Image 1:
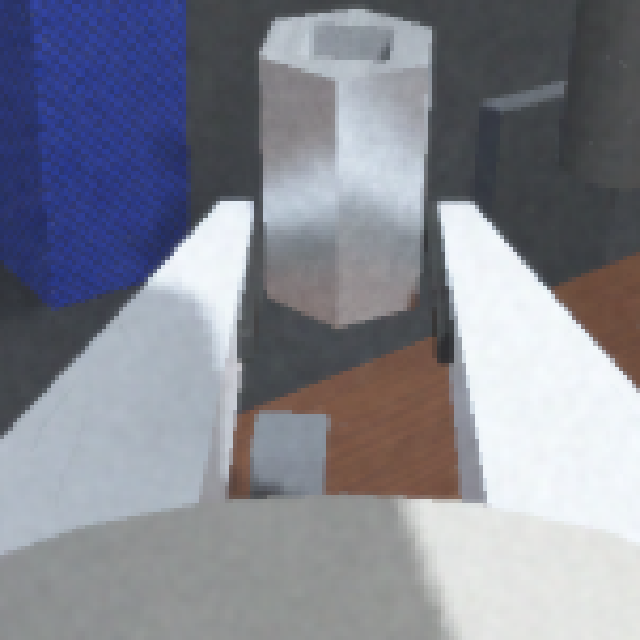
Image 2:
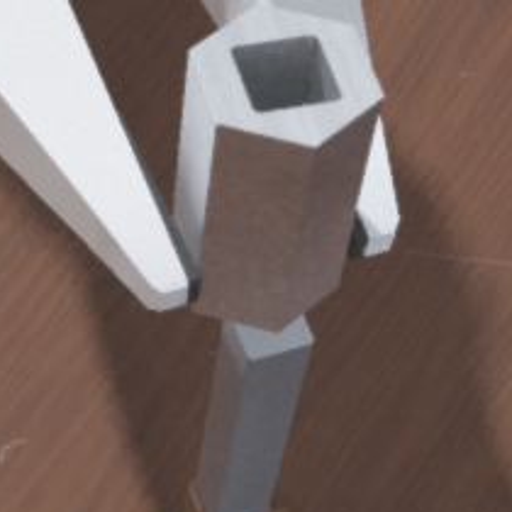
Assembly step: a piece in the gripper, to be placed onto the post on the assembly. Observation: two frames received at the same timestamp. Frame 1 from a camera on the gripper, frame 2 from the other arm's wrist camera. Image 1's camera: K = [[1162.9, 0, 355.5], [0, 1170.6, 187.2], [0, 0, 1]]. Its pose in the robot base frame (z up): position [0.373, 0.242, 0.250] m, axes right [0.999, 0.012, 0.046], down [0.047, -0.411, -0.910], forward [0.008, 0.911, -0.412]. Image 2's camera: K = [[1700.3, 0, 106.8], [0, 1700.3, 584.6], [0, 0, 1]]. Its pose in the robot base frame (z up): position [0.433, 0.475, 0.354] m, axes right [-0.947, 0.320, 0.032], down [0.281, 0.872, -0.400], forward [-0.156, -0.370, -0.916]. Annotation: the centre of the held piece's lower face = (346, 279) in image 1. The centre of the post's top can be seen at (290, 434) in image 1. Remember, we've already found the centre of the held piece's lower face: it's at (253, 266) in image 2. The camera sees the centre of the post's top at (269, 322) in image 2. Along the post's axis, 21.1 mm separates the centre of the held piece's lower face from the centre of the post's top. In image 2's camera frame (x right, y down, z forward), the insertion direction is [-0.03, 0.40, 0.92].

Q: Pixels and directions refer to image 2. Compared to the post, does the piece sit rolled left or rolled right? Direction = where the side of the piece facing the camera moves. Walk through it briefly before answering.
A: Across its lower end, its midline runs from (180, 279) to (324, 254)
Matched to the post, that would run from (182, 284) to (322, 249)
So it's rolled about 5° left
Answer: Left
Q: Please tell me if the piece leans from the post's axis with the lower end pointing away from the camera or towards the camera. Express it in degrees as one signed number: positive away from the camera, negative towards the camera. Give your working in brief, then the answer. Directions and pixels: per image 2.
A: Lower end at (253, 266)
30 mm back along its center line: (284, 84)
If it were straight, that would be at (284, 105)
The difference has a component of 20.7 px away from the camera
At about 7.49 px/mm, that's 20.7 / 7.49 = 2.8 mm
Its back end leans asin(2.8 / 30) = 5° that way, so its lower end points towards the camera
Answer: -5
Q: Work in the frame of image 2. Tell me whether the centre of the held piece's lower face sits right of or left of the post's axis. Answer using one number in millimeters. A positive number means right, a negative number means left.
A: -3.5
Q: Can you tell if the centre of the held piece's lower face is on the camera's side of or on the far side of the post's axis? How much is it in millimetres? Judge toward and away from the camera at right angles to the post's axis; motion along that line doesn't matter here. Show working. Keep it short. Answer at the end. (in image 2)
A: Image 2: lower end at (253, 266), post at (269, 322)
Image 1: lower end at (346, 279), post at (290, 434)
Let g be the gap along the axis, d the offset away from image 2's camera, and s the offset to the right in image 2
s ≈ -3.5 mm
In image 2 it looks 6.2 mm out along the axis: 0.55 g + 0.84 d + 0.01 s = 6.2
In image 1 it looks 19.0 mm out along the axis: 0.81 g - 0.49 d + 0.33 s = 19.0
Solving: g = 21.0 mm, d = -6.4 mm
Answer: Camera's side, 6.4 mm
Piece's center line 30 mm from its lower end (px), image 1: (348, 55)
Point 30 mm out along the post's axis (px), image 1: (296, 225)
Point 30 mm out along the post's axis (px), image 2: (299, 186)
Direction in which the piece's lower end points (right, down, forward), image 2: [-0.03, 0.48, 0.87]
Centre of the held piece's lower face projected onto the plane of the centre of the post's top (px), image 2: (235, 357)
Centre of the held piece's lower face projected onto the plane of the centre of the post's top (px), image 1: (339, 419)
